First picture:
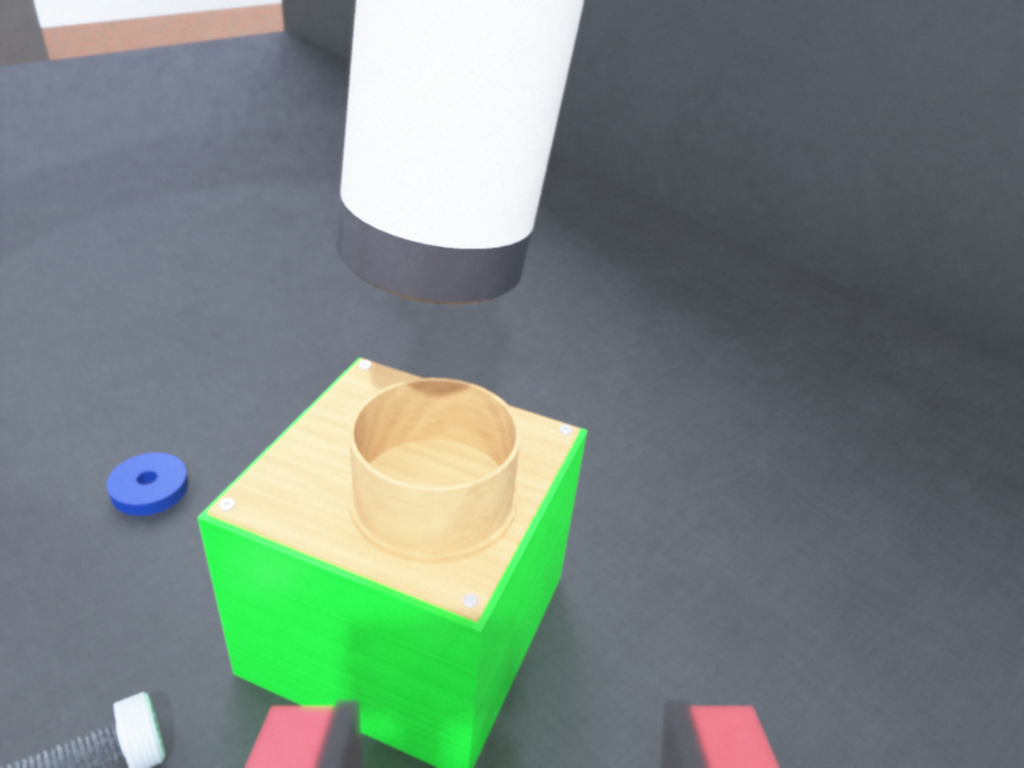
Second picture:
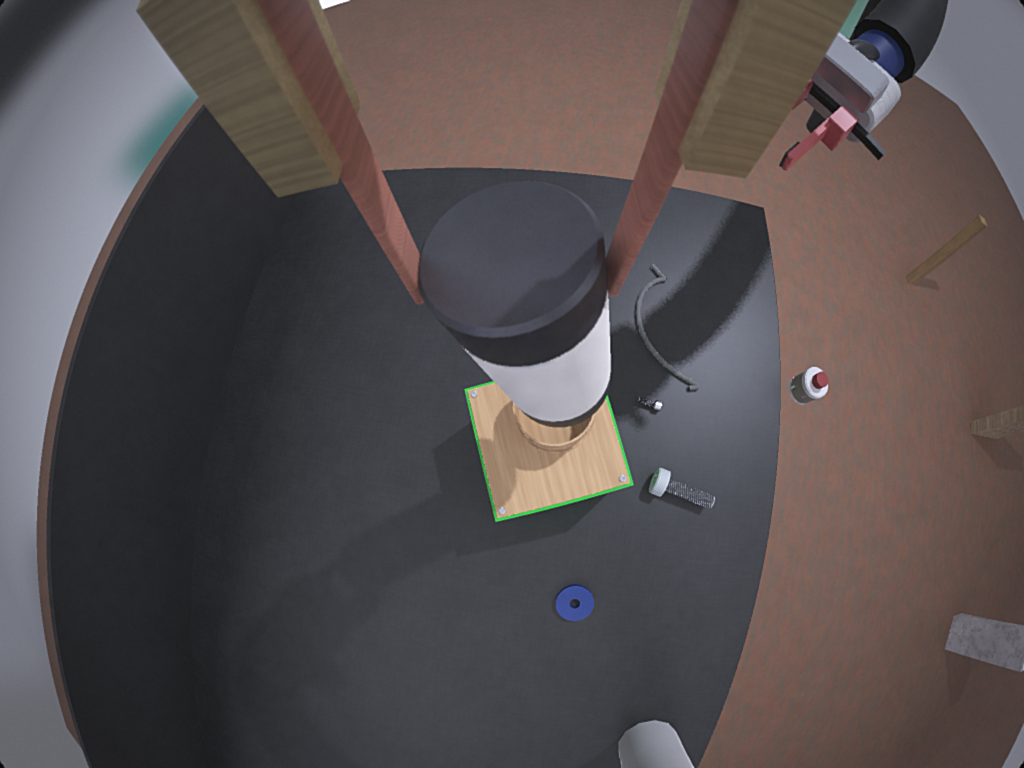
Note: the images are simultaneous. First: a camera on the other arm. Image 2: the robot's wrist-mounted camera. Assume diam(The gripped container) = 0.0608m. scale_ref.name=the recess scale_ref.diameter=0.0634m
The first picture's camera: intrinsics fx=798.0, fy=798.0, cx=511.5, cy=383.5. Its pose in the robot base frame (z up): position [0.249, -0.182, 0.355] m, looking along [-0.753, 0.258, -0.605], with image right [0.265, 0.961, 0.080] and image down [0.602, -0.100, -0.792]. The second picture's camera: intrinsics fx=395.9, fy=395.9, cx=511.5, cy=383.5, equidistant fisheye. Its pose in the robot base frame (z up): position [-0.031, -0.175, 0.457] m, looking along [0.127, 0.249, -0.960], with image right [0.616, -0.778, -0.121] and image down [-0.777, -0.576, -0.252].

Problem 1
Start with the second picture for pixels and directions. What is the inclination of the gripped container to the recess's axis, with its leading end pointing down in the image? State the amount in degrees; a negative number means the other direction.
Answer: 3
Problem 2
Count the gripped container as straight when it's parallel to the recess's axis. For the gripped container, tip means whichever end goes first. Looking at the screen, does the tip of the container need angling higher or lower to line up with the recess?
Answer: Higher
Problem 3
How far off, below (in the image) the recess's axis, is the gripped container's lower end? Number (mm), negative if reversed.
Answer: 0.3
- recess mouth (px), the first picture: (435, 429)
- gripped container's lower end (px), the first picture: (430, 261)
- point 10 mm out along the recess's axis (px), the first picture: (436, 409)
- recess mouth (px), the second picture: (554, 404)
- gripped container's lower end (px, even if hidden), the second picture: (560, 378)
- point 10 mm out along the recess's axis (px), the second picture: (554, 401)
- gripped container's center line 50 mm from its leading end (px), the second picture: (547, 347)
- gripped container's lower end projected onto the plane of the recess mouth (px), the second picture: (560, 404)
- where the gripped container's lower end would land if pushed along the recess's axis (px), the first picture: (426, 435)
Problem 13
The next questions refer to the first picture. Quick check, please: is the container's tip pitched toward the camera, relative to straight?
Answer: Yes
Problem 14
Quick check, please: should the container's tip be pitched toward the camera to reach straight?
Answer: No
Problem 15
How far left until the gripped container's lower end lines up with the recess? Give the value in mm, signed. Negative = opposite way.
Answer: -3.4
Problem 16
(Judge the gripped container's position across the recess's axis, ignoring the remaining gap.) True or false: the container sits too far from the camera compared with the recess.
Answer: False
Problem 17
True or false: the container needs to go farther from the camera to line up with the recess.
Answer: True
